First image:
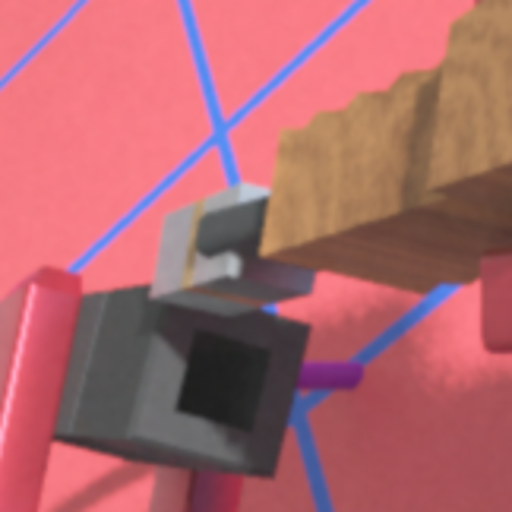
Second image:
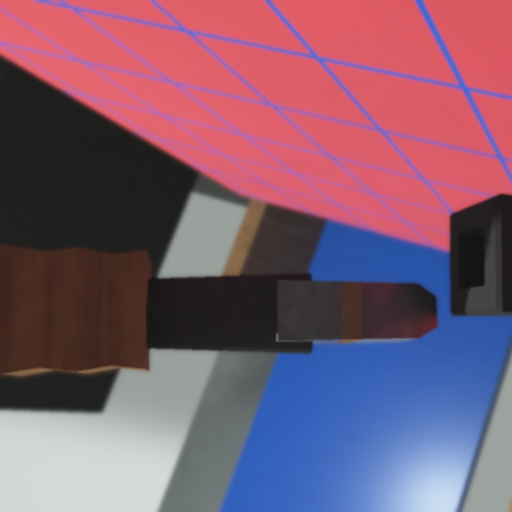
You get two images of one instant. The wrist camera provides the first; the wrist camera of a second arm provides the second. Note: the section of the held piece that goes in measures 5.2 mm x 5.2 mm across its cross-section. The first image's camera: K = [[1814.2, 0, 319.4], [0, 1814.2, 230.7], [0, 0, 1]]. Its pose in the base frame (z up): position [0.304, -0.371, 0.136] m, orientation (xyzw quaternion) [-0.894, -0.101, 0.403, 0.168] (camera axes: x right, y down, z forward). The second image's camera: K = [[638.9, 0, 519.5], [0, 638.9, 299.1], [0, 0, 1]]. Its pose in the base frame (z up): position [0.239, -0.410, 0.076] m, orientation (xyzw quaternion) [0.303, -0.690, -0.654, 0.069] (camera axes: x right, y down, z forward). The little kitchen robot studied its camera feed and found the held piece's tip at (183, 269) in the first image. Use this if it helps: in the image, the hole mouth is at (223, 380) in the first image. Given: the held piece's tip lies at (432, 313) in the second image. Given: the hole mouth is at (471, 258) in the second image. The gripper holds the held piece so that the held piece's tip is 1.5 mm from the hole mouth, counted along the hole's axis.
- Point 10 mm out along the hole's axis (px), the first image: (285, 380)
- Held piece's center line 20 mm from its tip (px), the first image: (319, 224)
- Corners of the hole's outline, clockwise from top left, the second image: (458, 233), (484, 225), (484, 285), (458, 289)
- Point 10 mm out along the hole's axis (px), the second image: (364, 252)
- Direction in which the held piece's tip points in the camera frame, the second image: [0.89, 0.01, 0.46]
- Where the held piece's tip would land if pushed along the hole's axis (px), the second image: (445, 313)
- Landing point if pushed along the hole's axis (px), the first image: (175, 271)
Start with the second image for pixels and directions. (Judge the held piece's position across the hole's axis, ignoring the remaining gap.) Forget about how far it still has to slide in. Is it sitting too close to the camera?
No
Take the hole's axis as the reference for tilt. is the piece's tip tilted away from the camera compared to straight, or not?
no
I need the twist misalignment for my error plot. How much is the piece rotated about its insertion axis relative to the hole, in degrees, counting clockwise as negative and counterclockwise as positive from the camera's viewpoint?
4°
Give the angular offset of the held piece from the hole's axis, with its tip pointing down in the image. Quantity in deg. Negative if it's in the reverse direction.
0
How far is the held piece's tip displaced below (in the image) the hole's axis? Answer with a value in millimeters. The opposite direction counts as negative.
5.3
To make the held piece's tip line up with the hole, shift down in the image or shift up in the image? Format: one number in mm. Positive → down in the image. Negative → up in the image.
-5.3
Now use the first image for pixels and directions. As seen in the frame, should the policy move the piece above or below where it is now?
Below
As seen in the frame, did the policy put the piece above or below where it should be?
Above
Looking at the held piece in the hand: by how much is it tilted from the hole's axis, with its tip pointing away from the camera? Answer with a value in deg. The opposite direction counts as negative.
-1
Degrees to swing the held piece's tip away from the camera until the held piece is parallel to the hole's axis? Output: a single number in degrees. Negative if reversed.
1
